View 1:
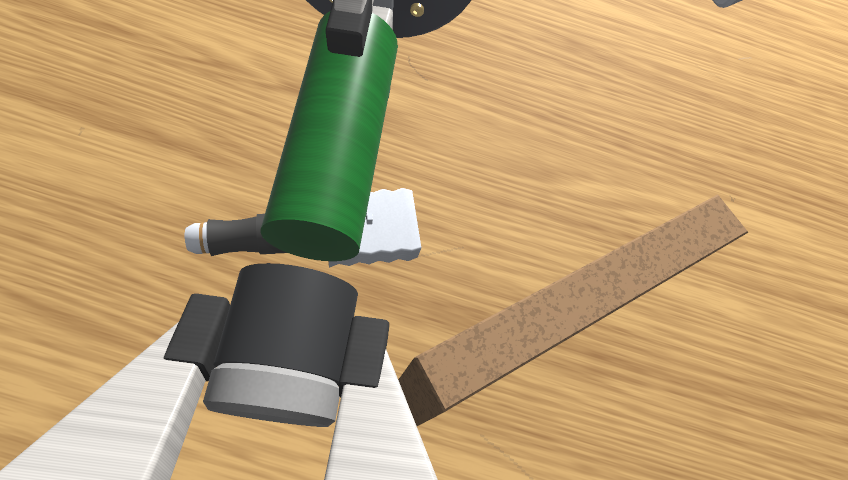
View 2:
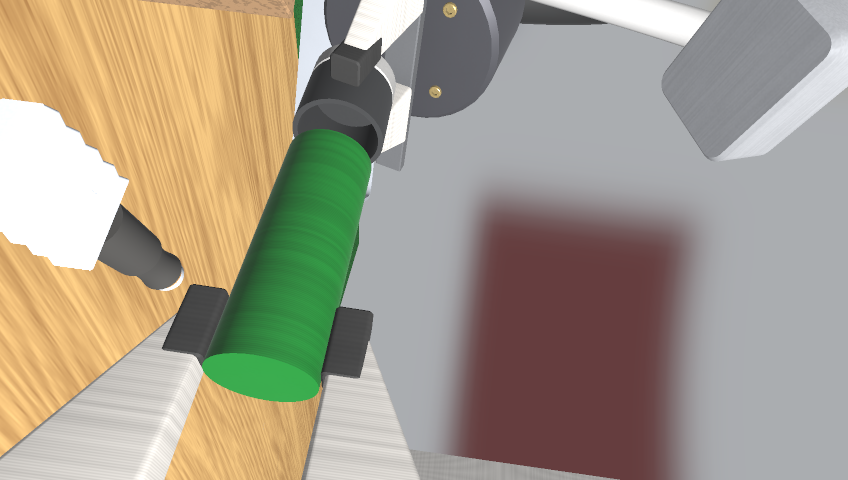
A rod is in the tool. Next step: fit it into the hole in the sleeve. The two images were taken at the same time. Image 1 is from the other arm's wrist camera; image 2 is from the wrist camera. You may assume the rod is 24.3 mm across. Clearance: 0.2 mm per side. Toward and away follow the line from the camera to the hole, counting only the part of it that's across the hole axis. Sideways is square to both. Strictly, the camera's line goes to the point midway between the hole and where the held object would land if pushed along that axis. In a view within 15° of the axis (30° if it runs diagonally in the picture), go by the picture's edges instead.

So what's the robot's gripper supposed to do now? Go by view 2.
It's lined up and straight, so push it straight in.
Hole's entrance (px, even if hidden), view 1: [299, 285]
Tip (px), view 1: [310, 242]
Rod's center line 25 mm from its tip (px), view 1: [330, 157]
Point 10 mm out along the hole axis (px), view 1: [308, 247]
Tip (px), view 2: [330, 162]
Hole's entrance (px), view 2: [338, 137]
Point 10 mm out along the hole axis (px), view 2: [331, 159]
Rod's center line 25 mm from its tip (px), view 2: [309, 228]
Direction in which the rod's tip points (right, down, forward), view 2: [0.10, -0.78, 0.62]
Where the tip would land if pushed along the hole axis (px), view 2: [338, 136]
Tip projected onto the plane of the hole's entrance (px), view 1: [300, 285]
